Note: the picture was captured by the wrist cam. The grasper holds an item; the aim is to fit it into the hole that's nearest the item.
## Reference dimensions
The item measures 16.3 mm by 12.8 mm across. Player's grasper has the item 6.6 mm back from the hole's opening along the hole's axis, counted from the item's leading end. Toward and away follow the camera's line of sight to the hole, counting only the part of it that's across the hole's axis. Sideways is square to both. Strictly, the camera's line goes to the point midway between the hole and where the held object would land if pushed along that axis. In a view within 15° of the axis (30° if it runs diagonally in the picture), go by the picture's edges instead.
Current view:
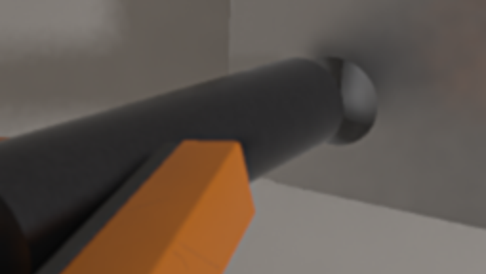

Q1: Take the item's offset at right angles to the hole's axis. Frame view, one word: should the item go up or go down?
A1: down
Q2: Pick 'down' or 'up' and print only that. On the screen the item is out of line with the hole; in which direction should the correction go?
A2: down
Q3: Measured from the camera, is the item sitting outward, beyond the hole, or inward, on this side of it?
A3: Outward
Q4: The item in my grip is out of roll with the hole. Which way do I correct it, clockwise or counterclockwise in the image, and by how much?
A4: Clockwise, by 8°.
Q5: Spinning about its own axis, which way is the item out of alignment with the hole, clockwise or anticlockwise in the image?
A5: It's out anticlockwise.
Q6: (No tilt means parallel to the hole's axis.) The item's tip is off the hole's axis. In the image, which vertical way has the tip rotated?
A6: Down
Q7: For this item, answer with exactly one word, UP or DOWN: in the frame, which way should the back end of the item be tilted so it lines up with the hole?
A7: DOWN
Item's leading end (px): [299, 103]
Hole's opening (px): [334, 101]
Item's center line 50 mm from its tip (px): [81, 192]
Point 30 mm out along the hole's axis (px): [244, 150]
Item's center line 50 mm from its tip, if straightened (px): [89, 208]
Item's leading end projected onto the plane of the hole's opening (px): [317, 94]
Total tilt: 2°
